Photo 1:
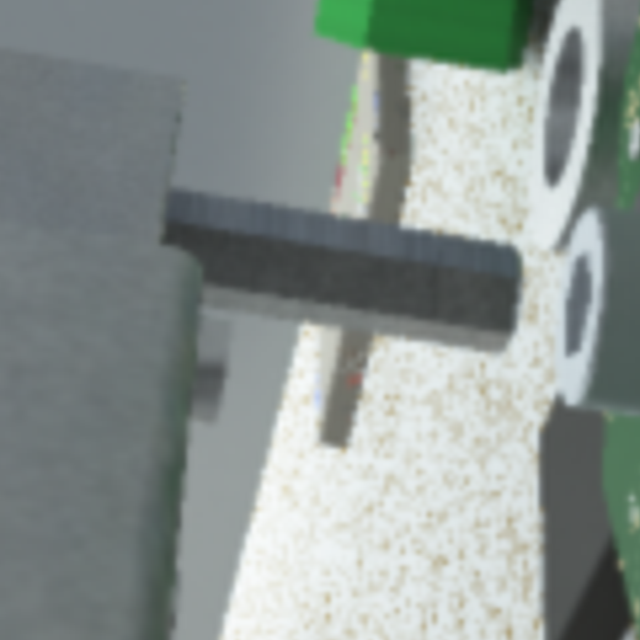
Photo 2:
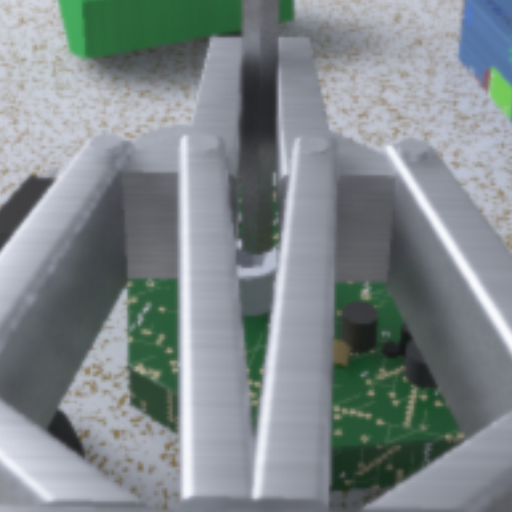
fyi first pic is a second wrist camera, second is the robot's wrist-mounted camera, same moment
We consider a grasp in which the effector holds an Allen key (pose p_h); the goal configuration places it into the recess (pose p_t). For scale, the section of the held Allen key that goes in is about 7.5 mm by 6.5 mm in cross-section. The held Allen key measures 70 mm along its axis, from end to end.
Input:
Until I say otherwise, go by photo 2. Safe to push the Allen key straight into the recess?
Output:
Not yet. Turn the Allen key 15 degrees clockwise, as seen from its rear end. Move the Allen key 0.0018 m left and 0.0034 m away from the camera. Then guide it straight in.
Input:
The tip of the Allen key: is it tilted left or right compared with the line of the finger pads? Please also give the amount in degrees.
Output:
0 degrees
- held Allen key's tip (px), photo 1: (513, 300)
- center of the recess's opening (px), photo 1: (577, 303)
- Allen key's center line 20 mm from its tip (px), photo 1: (226, 253)
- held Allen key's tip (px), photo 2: (257, 246)
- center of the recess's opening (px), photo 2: (248, 257)
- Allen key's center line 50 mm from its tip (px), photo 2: (260, 24)
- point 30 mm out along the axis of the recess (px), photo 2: (249, 134)
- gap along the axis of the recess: 0.0053 m
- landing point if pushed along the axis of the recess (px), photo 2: (257, 267)
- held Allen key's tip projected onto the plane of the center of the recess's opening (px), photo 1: (589, 312)
